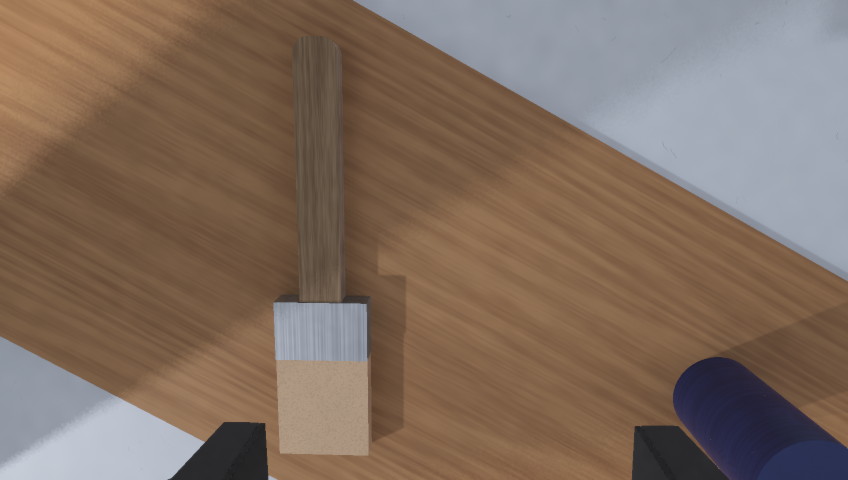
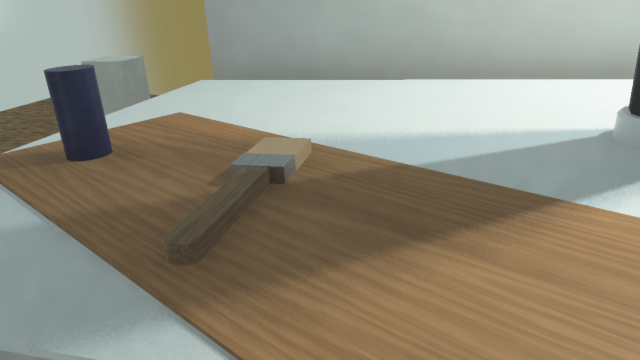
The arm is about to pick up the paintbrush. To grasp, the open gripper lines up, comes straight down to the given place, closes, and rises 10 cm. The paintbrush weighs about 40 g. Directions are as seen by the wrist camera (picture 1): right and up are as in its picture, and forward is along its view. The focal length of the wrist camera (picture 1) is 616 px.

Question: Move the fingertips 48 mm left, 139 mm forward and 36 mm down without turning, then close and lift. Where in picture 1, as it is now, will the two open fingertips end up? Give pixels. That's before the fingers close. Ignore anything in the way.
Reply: [241, 425] and [426, 427]

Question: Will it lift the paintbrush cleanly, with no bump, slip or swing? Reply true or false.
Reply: true
